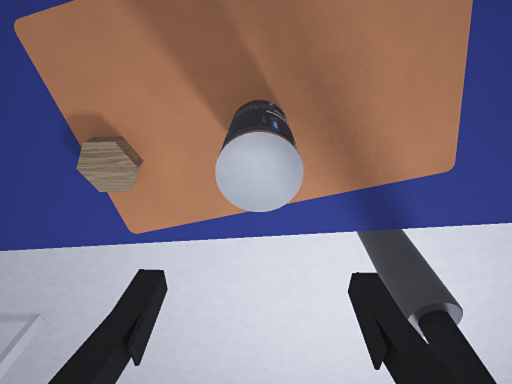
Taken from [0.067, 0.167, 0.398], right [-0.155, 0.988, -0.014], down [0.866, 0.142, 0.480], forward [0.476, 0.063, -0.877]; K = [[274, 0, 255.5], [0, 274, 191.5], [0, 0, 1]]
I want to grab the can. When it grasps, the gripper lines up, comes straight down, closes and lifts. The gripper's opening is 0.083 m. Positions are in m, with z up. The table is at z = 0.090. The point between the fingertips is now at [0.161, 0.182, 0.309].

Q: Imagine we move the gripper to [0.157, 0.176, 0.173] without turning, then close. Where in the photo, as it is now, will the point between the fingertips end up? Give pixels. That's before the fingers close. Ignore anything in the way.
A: [253, 159]

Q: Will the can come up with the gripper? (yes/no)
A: yes

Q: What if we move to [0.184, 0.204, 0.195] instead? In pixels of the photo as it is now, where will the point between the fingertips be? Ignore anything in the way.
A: [280, 201]

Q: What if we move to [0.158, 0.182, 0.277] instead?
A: [258, 232]
